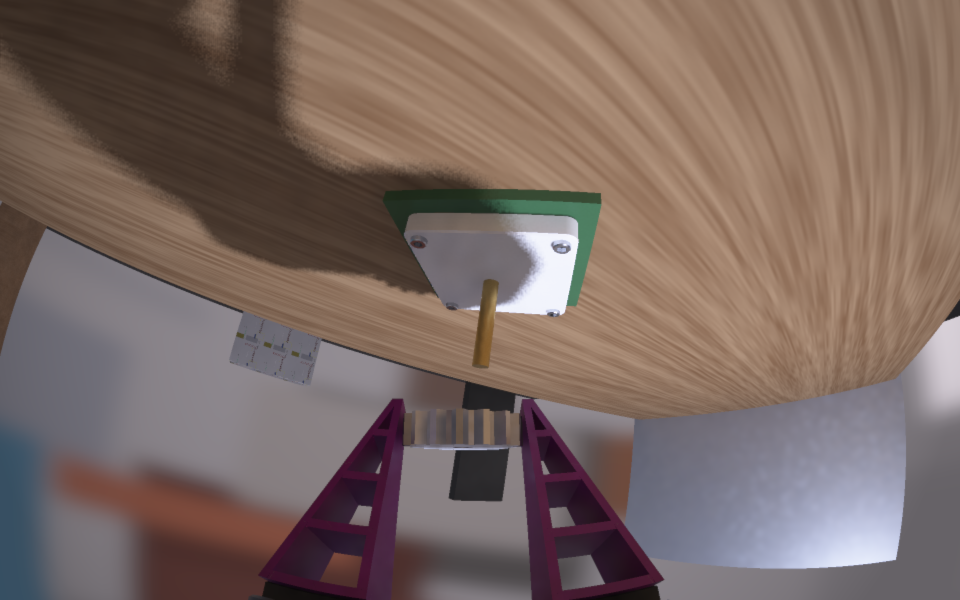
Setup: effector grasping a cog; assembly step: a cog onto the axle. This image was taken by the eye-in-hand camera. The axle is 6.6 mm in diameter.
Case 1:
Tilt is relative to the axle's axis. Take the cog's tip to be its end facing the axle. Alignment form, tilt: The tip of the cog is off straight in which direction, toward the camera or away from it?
The tip is off straight by 3.5° away from the camera.
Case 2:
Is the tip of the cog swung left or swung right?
It's swung left.
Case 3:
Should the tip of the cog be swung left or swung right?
It should be swung right.
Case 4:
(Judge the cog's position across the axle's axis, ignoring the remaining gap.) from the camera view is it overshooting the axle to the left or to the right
to the left
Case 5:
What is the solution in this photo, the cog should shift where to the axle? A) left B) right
B
